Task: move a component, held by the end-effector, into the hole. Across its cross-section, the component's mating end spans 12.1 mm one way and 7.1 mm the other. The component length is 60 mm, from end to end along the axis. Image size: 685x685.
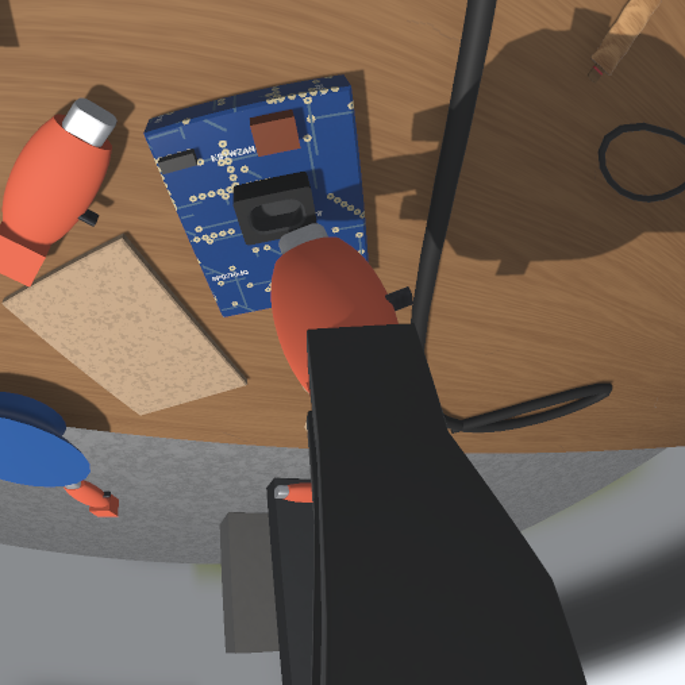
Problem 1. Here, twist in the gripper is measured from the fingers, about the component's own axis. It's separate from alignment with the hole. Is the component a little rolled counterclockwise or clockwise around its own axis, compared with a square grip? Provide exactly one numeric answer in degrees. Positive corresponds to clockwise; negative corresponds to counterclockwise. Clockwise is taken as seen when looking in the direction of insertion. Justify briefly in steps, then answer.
Across its tip, its midline runs from (281, 247) to (323, 230)
Square in the fingers, that would run from (279, 242) to (324, 235)
So it's rolled about 16° counterclockwise
Answer: -16
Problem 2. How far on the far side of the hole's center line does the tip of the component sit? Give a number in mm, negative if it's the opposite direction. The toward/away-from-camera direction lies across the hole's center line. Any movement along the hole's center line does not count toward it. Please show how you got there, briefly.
Tip at (302, 238), hole at (276, 217)
Gap along the axis ≈ 4.4 mm
Pushed straight in, it lands at (300, 228)
Its miss has a component of 14.6 px away from the camera
Scale that way ≈ 3.11 px/mm
Offset = 14.6 / 3.11 = 4.7 mm
Answer: 4.7
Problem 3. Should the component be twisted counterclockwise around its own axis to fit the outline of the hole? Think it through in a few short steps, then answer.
Across its tip, its midline runs from (281, 247) to (323, 230)
Matched to the hole, that would run from (280, 245) to (324, 232)
So it's rolled about 8° counterclockwise
Answer: No
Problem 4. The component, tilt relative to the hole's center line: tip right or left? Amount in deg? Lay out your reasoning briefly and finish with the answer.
Tip at (302, 238)
20 mm back along its center line: (323, 292)
If it were straight, that would be at (312, 295)
The difference has a component of 11.6 px right
At about 4.53 px/mm, that's 11.6 / 4.53 = 2.6 mm
Its tail end leans asin(2.6 / 20) = 7° that way, so its tip points left
Answer: 7° left
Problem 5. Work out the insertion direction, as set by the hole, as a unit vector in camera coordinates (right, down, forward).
[-0.08, -0.80, 0.60]
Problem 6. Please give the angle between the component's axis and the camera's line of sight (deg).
40
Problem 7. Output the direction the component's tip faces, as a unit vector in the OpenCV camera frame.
[-0.21, -0.77, 0.60]
